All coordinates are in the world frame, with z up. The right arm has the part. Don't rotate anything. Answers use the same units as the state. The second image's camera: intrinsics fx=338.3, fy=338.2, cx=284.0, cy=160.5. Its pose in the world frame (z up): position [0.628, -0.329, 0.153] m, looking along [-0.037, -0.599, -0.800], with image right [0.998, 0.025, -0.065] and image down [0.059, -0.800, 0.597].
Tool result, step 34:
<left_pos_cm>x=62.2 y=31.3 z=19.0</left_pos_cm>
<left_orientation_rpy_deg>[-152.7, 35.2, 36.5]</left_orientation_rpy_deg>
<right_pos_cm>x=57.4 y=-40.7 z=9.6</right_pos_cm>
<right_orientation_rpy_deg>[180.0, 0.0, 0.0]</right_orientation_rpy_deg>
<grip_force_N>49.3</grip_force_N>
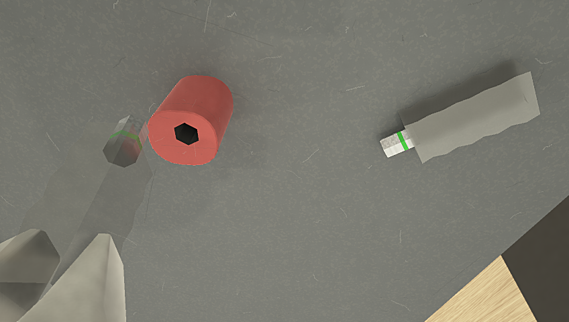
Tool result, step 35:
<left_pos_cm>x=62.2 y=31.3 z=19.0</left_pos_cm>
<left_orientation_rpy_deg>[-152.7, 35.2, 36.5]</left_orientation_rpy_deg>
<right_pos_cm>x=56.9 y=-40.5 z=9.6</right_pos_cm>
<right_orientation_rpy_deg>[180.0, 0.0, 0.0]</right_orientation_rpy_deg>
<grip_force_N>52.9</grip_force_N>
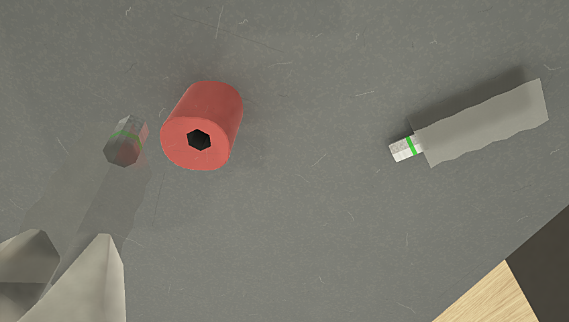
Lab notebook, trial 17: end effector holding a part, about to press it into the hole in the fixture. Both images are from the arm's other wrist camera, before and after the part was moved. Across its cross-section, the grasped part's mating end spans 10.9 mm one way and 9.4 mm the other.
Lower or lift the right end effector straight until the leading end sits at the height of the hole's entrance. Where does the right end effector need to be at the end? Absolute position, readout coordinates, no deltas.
x=56.9 y=-40.5 z=8.5

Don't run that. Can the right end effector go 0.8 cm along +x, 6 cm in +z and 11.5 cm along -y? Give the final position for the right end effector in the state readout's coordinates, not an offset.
x=57.7 y=-52.0 z=15.6
